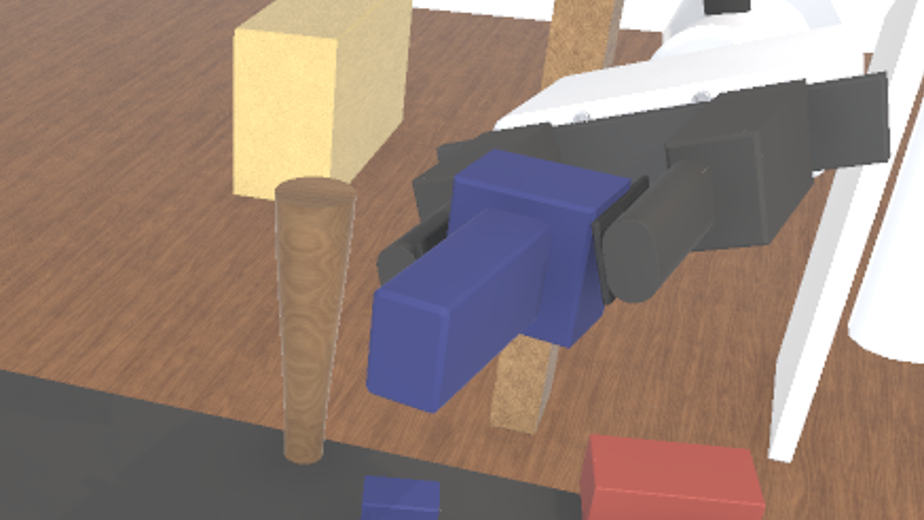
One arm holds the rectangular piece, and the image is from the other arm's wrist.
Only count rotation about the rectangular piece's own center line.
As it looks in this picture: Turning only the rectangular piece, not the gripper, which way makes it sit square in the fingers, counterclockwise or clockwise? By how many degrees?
20° counterclockwise
